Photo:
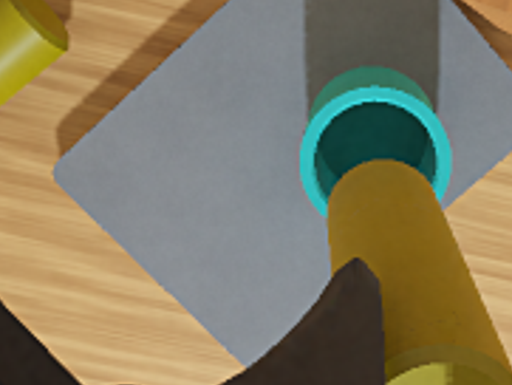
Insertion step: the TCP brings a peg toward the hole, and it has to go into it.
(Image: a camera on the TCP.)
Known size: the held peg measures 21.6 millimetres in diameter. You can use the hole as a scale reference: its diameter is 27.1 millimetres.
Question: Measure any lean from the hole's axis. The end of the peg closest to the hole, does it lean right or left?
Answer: It leans left.
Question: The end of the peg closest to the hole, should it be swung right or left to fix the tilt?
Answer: It should be swung right.
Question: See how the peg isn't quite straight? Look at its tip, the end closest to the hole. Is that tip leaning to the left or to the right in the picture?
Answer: Left
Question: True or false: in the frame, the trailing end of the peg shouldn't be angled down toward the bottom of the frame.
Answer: True
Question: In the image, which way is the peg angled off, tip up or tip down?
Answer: Tip up
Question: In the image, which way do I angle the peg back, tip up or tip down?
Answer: Tip down
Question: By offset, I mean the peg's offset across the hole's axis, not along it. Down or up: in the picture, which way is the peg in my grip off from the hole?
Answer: down
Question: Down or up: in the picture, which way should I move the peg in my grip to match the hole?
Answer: up
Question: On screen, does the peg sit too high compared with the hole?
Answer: No
